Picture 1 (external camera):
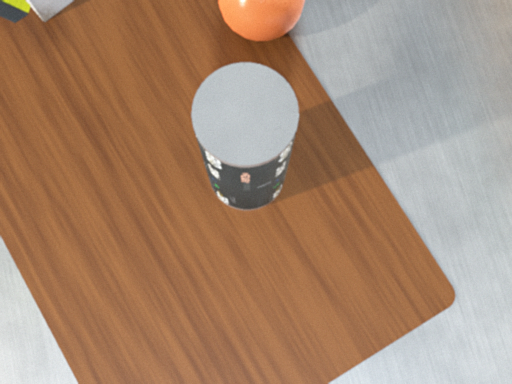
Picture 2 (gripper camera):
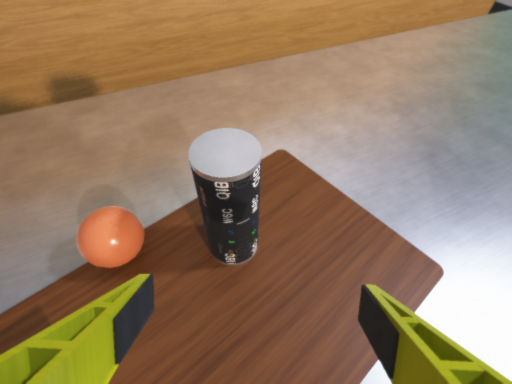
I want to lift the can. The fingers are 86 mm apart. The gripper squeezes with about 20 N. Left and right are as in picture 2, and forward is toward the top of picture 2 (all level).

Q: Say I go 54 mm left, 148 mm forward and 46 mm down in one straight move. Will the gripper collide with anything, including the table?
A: Yes
